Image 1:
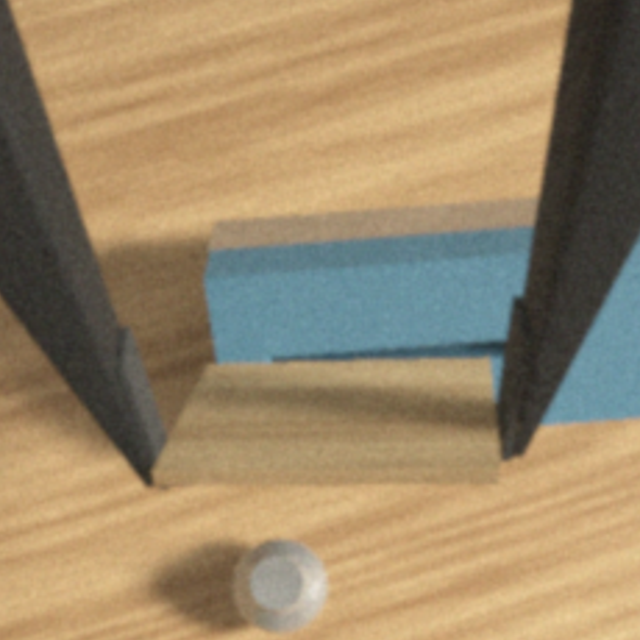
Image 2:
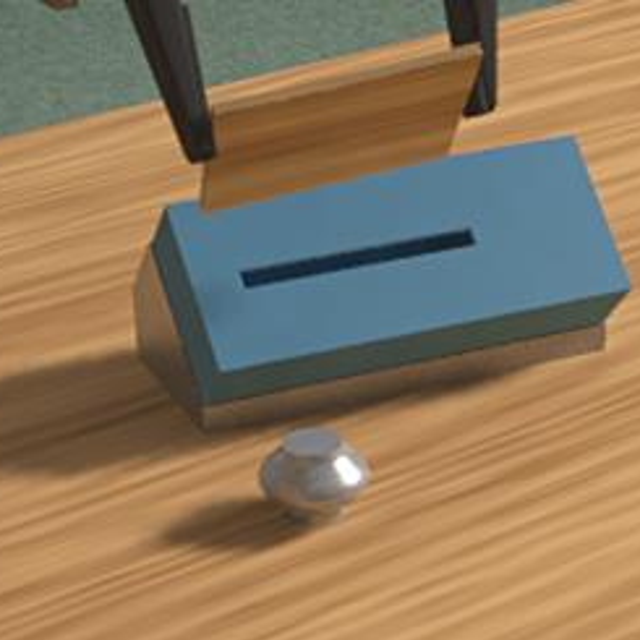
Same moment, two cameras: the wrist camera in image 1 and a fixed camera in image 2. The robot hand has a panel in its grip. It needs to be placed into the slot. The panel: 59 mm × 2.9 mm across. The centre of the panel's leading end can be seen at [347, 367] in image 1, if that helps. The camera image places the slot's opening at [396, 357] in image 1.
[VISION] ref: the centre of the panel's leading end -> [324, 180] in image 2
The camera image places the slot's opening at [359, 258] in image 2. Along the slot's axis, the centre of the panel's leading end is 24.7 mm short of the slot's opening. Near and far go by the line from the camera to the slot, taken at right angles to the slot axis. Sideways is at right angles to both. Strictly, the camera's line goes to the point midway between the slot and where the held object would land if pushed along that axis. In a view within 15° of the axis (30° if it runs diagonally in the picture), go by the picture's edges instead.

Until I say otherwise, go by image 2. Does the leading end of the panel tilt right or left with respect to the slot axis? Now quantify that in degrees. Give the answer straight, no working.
right, 6°

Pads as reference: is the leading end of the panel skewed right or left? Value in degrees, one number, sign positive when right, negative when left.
+8

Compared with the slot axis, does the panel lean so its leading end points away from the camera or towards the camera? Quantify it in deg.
away, 5°

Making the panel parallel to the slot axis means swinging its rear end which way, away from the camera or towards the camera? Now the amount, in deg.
away, 5°

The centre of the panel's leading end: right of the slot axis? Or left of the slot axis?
left

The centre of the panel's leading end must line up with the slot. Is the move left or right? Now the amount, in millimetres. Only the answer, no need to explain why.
right, 15.5 mm
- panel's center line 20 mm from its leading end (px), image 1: [338, 410]
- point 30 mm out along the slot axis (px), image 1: [410, 414]
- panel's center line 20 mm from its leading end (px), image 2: [334, 137]
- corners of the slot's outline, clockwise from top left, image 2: [239, 272], [469, 229], [474, 244], [244, 288]
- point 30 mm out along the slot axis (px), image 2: [393, 197]
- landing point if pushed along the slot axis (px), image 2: [299, 231]
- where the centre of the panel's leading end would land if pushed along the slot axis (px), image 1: [341, 323]

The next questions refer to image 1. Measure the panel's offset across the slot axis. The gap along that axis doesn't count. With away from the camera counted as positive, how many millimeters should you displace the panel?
10.9 mm

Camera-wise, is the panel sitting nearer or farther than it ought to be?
nearer
